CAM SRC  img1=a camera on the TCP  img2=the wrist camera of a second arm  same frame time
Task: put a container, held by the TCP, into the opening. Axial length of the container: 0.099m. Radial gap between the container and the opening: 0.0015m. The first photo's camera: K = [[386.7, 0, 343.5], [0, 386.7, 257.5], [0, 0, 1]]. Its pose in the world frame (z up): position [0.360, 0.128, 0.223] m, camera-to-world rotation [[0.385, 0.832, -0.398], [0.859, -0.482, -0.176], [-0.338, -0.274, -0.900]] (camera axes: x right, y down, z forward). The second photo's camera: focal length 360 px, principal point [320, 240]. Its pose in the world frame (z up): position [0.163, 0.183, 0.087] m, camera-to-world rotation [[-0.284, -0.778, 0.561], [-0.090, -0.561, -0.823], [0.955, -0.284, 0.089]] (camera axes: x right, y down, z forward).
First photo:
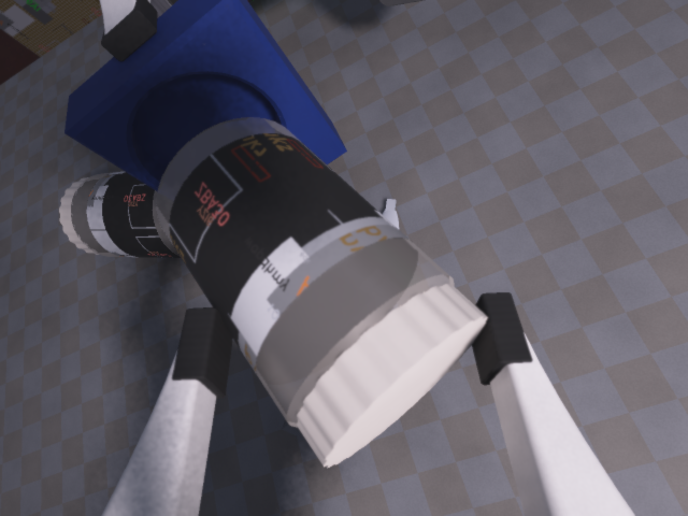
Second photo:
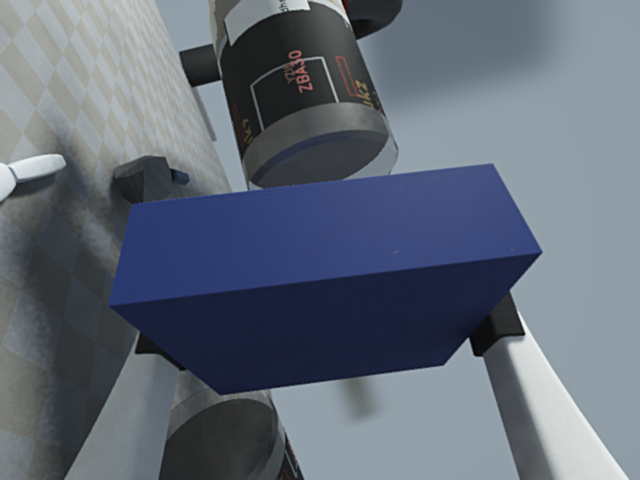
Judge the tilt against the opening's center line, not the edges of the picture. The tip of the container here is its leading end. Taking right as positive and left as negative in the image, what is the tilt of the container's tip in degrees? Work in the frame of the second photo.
7°

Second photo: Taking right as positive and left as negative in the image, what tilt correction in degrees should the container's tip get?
-7°

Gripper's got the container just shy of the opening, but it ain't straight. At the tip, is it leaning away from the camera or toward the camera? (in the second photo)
Away

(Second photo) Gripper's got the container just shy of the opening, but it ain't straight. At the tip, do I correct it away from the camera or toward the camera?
Toward

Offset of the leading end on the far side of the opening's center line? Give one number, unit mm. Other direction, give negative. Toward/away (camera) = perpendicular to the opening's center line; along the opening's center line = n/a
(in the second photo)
-7

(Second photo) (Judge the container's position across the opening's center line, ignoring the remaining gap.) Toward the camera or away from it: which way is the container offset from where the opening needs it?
Toward

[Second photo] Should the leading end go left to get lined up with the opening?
yes

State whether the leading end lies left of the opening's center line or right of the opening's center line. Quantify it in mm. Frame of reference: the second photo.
2 mm right
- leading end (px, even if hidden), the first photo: [235, 189]
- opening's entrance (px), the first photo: [213, 146]
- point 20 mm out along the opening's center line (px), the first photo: [220, 175]
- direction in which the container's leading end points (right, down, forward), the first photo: [-0.61, -0.64, 0.46]
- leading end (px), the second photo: [325, 182]
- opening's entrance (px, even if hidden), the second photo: [333, 268]
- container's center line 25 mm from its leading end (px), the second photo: [309, 131]
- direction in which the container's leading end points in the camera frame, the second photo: [0.27, 0.92, -0.29]
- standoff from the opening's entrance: 35 mm
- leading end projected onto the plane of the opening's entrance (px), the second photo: [338, 257]
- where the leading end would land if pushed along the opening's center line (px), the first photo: [222, 135]
